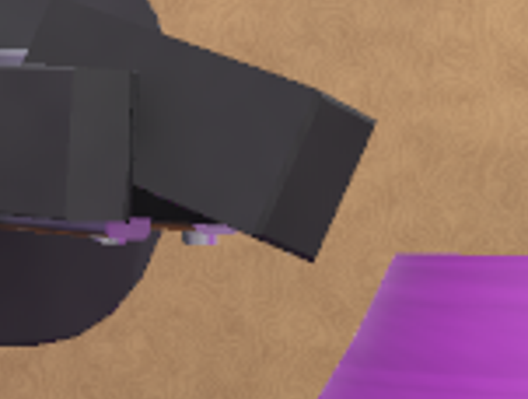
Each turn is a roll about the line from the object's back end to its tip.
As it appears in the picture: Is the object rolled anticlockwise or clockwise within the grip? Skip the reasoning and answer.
Clockwise
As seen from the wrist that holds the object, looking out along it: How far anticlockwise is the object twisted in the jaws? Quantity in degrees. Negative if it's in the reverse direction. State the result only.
17
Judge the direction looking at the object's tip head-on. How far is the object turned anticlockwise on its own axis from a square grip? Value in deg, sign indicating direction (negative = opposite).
-17
